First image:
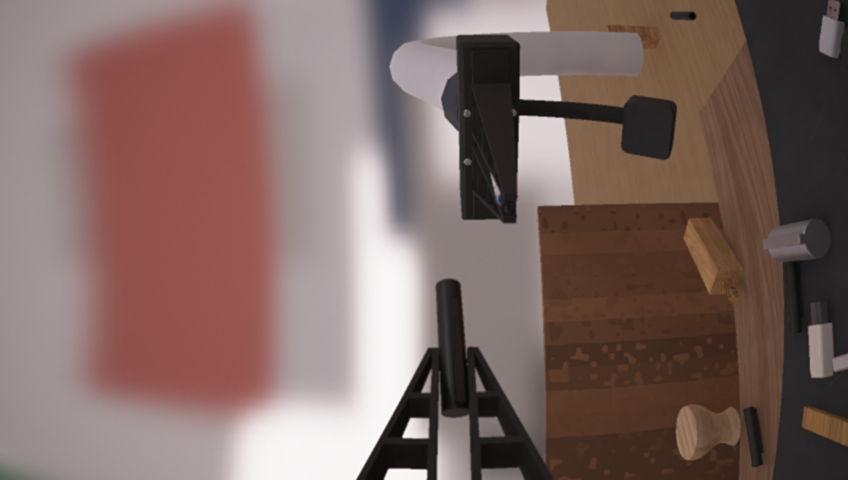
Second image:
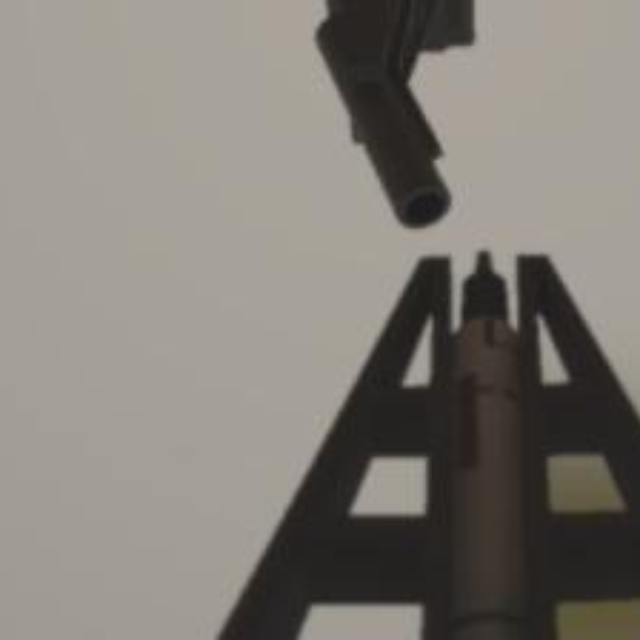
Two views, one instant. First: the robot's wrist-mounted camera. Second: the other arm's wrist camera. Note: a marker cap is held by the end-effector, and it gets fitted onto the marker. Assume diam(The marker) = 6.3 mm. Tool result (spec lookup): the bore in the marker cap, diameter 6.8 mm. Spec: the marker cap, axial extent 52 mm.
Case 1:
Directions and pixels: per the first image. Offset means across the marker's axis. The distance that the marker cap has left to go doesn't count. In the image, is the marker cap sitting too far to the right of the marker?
No

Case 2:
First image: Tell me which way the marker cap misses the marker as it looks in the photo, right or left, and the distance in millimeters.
Left, 28.8 millimeters

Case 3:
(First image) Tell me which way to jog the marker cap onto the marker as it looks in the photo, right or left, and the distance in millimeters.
Right, 28.8 millimeters

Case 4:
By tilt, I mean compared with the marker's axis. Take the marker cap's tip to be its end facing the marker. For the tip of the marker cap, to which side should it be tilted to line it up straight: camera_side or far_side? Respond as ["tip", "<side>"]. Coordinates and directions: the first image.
["tip", "far_side"]

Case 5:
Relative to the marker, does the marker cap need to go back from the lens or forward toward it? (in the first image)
Forward toward the lens, 6.2 mm.

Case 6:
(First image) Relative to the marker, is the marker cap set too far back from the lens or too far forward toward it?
Too far back from the lens, 6.2 mm.

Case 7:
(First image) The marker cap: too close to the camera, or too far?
Too far
